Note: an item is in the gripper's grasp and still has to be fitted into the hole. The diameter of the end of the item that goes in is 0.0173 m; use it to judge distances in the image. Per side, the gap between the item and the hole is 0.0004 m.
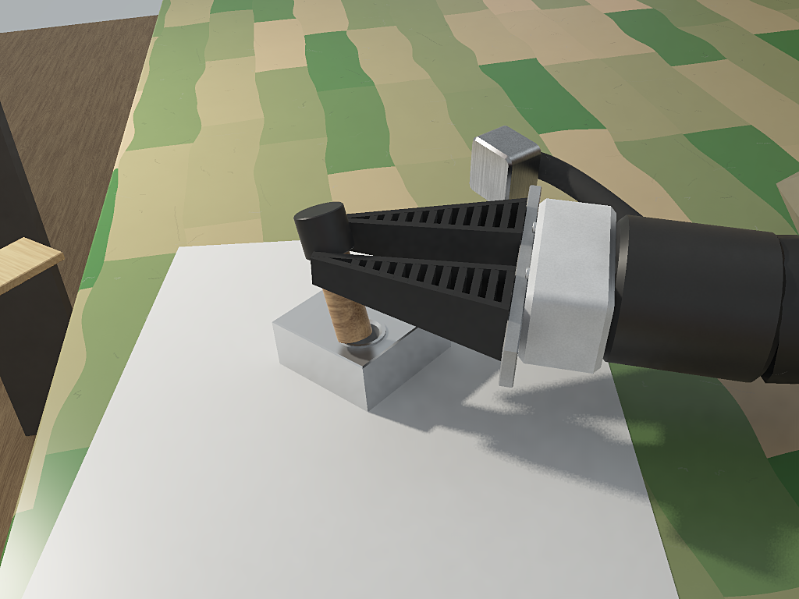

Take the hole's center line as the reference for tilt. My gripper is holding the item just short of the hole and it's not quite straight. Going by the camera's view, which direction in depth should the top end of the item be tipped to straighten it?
Toward the camera
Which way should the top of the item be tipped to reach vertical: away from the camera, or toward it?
toward
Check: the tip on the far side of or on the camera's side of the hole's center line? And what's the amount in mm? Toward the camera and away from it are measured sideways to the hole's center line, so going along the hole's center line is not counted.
Camera's side, 8.6 mm
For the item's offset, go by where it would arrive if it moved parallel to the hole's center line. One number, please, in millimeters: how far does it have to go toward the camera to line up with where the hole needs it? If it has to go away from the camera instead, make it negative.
-8.6 mm
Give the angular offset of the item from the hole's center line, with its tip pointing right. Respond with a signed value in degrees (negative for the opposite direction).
+8.6
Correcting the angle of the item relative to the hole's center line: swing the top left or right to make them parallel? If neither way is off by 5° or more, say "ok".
Right
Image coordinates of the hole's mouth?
(361, 331)
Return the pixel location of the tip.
(354, 335)
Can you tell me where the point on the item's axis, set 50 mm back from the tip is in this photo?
(326, 237)
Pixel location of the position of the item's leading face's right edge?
(372, 330)
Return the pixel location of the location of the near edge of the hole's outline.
(362, 342)
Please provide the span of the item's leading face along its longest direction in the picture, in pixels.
36 px
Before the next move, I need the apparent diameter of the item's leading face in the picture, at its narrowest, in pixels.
13 px
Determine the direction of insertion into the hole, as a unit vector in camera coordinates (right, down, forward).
[0.07, 0.83, 0.56]
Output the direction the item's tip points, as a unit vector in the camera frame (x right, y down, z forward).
[0.25, 0.91, 0.33]
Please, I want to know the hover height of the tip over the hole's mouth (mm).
4.3 mm
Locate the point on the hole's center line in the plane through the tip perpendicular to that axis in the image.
(360, 324)
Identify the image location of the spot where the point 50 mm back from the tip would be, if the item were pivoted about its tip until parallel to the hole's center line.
(343, 245)
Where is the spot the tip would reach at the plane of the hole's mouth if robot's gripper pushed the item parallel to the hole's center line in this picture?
(355, 342)
